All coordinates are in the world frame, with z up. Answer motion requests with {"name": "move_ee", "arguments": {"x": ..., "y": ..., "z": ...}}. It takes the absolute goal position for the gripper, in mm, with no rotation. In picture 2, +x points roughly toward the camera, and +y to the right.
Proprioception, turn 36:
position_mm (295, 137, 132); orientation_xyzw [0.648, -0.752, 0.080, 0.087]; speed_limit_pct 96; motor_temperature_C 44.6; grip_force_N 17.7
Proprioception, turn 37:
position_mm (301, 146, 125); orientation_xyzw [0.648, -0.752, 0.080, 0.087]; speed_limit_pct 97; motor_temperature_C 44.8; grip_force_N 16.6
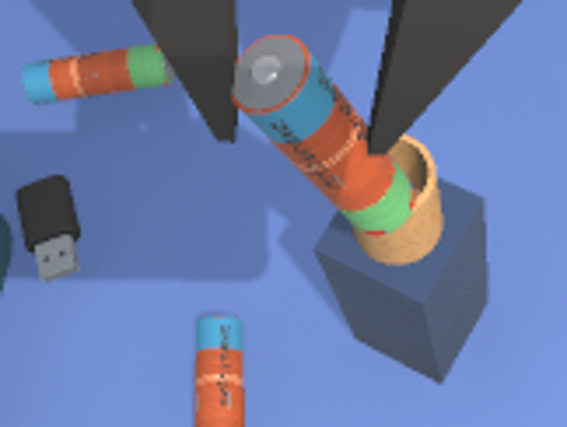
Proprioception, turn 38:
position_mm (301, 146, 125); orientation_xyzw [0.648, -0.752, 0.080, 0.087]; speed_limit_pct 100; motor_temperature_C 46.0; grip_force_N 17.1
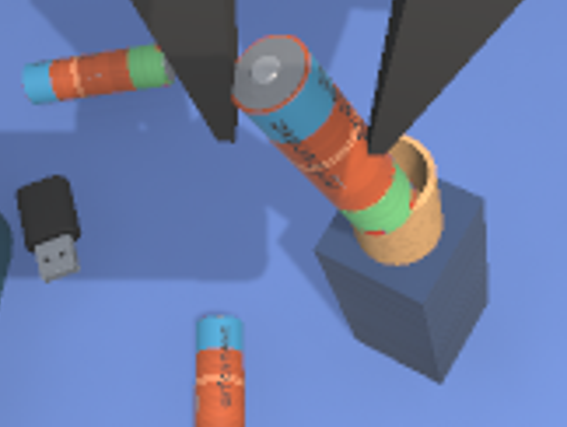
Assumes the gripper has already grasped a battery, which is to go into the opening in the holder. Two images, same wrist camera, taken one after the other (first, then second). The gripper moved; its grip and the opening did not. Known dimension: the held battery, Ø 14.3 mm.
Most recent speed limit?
100%
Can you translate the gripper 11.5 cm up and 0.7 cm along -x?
{"name": "move_ee", "arguments": {"x": 294, "y": 146, "z": 240}}
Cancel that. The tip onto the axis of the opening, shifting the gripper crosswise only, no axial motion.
{"name": "move_ee", "arguments": {"x": 293, "y": 147, "z": 125}}
